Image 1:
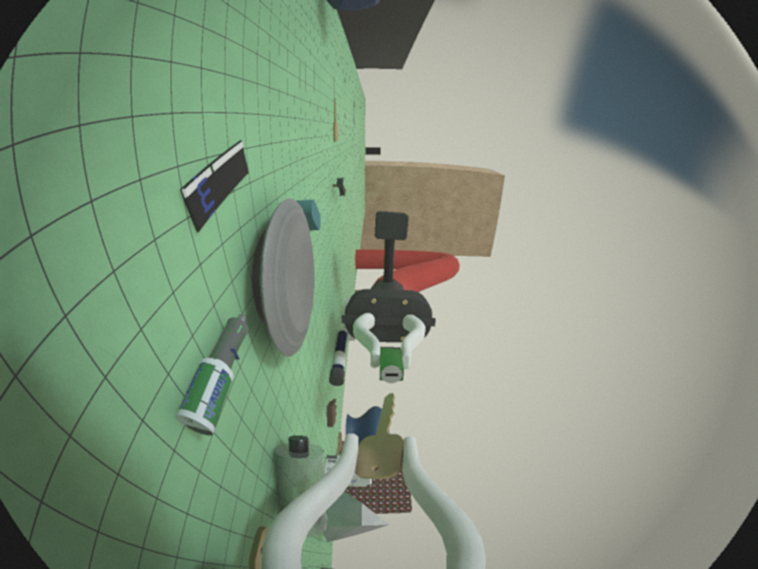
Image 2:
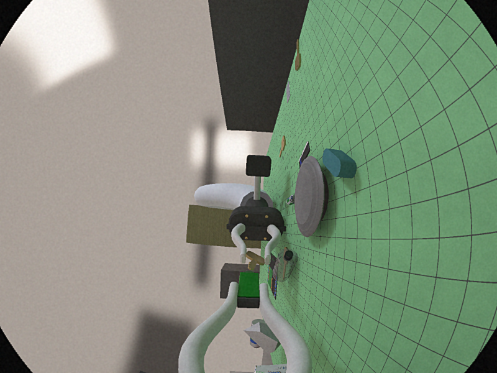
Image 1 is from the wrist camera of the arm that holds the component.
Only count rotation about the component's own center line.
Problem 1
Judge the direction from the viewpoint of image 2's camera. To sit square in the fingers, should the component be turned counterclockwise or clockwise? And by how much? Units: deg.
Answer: counterclockwise, 26°
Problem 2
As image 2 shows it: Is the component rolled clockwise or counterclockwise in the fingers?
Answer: clockwise
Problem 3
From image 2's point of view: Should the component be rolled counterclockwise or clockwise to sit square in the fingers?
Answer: counterclockwise
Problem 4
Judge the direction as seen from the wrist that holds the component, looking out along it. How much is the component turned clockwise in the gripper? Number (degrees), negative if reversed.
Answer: -26
